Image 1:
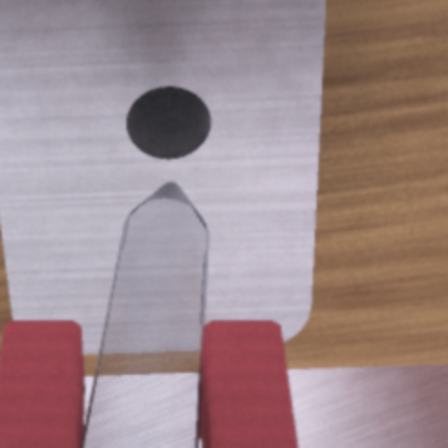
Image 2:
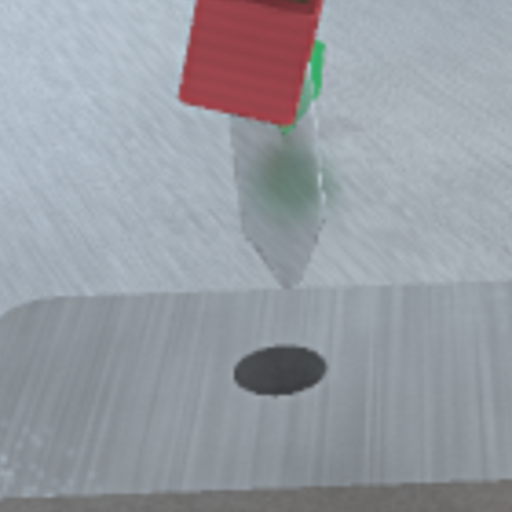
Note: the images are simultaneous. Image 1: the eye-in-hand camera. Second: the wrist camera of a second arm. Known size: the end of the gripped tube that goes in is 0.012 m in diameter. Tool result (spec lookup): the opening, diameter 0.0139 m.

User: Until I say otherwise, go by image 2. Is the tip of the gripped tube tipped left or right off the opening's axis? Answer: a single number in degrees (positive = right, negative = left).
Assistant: 1.9
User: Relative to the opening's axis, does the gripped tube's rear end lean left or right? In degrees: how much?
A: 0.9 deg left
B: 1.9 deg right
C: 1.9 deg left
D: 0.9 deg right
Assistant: C
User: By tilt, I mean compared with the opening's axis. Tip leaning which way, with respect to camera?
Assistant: Away from the camera.
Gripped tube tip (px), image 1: (171, 190)
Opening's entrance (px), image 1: (168, 123)
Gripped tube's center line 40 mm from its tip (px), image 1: (145, 404)
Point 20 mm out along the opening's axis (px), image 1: (174, 197)
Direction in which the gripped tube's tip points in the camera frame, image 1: [0.11, -0.39, 0.91]
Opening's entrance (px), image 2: (280, 370)
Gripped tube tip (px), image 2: (290, 282)
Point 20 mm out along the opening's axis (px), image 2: (270, 250)
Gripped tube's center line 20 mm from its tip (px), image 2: (276, 164)
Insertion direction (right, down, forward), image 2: [0.03, 0.91, 0.40]
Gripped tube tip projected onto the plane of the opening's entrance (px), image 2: (296, 370)
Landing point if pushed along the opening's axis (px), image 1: (167, 136)
